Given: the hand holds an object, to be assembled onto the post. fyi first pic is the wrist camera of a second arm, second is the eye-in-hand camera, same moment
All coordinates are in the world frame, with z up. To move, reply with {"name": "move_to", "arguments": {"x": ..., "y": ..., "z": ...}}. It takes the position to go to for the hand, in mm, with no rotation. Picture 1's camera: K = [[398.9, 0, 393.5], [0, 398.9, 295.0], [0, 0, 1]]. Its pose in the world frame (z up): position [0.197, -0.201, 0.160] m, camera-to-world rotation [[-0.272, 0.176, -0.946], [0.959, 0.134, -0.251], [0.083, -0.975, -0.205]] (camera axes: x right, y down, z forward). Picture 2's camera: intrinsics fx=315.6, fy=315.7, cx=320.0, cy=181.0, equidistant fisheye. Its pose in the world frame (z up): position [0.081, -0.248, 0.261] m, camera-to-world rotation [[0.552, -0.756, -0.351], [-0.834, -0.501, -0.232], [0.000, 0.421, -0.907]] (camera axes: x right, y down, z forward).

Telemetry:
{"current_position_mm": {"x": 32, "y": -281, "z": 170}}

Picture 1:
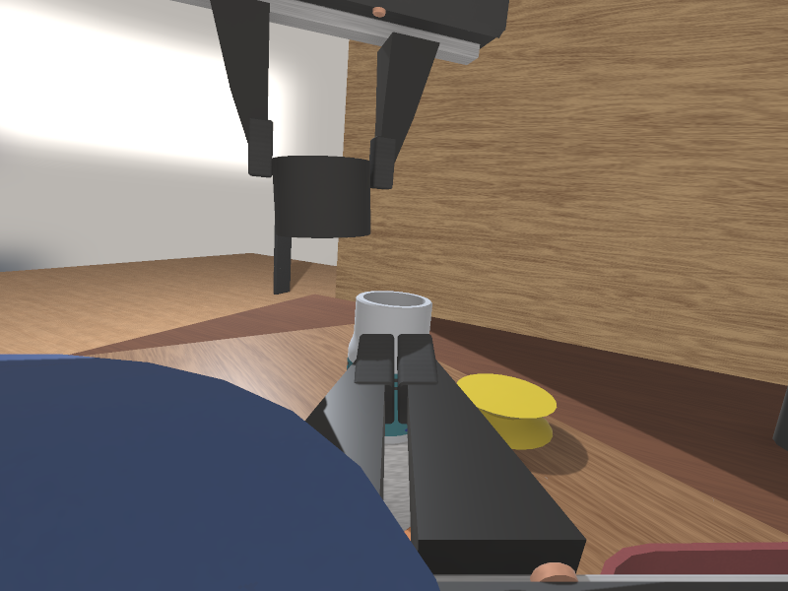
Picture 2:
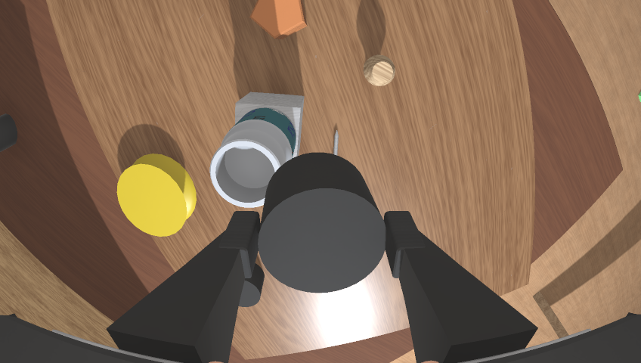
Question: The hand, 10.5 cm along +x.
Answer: {"name": "move_to", "arguments": {"x": 137, "y": -281, "z": 170}}
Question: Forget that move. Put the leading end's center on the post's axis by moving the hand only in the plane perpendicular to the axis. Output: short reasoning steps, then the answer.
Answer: Now at {"x": 32, "y": -281, "z": 170}
Move by {"x": -22, "y": 30, "z": 0}
x: 32 - 22 = 10
y: -281 + 30 = -251
z: 170 + 0 = 170
Answer: {"name": "move_to", "arguments": {"x": 10, "y": -251, "z": 170}}
